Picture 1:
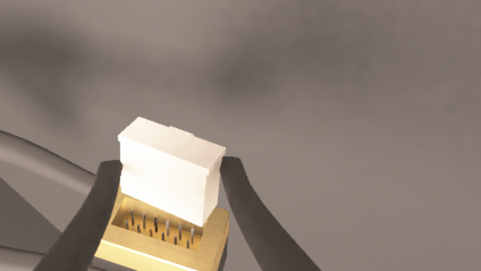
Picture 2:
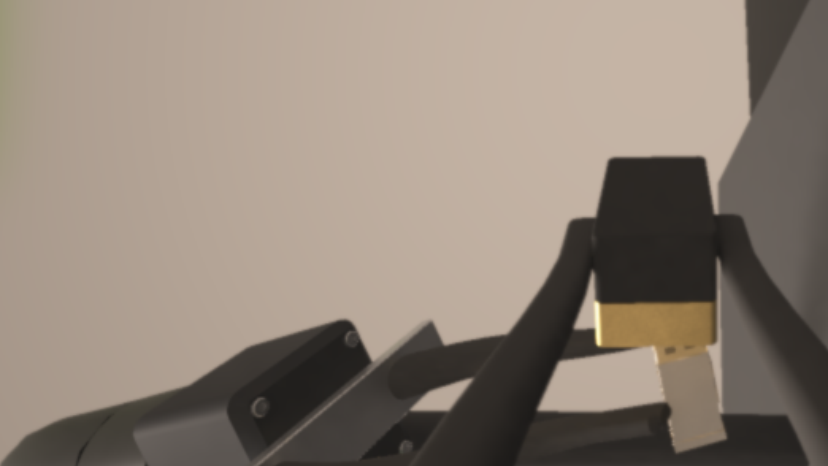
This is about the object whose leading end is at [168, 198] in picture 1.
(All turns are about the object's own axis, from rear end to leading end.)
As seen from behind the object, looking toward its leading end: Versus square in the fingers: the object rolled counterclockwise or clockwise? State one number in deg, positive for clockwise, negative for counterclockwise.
30

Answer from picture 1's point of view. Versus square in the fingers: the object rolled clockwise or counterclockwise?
clockwise

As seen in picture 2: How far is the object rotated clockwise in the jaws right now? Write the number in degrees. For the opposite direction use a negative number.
-30

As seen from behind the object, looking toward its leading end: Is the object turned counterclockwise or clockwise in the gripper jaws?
clockwise
